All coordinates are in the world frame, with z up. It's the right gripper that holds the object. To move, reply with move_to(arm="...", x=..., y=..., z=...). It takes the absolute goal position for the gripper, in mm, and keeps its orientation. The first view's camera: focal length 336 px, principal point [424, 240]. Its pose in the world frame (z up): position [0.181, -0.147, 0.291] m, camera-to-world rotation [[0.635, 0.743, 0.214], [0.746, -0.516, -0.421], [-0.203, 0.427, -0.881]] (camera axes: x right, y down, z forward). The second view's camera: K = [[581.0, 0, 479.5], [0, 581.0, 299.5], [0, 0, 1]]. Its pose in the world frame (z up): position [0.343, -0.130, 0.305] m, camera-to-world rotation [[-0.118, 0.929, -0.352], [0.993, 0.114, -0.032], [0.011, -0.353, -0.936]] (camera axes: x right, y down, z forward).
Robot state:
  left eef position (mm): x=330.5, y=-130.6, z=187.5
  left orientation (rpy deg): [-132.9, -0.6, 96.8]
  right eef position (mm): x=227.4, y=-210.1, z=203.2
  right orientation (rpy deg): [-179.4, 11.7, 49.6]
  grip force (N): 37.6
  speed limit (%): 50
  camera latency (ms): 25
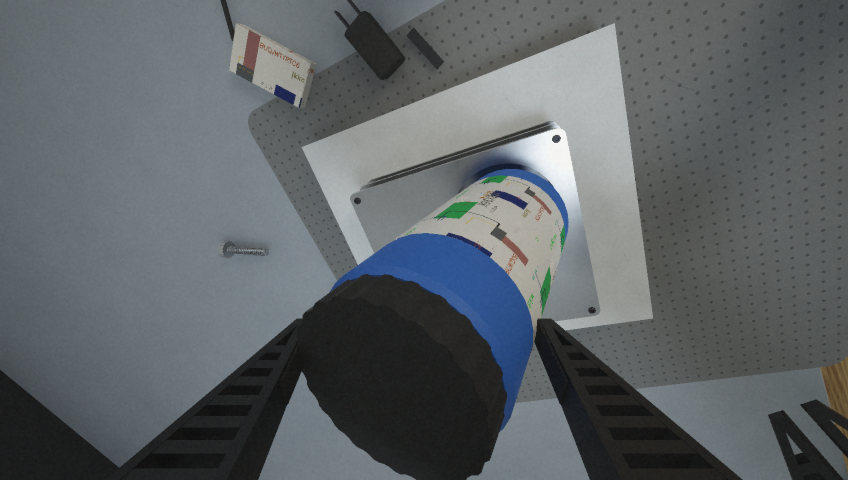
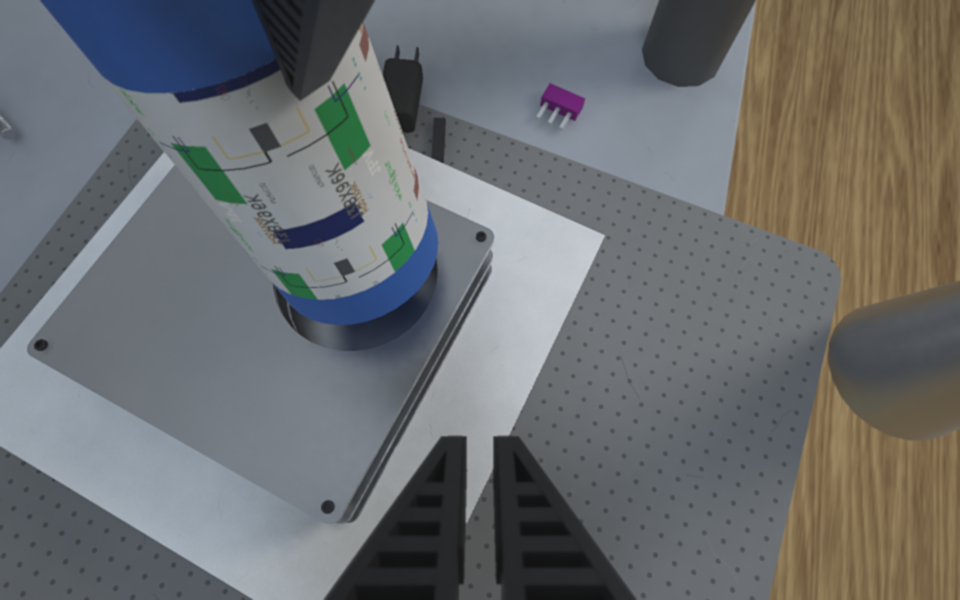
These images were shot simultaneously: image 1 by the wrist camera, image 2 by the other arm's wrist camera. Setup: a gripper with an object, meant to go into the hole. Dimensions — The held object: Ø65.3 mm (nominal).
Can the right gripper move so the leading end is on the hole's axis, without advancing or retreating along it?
move_to(arm="right", x=227.6, y=-214.8, z=203.2)
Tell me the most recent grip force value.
37.6 N
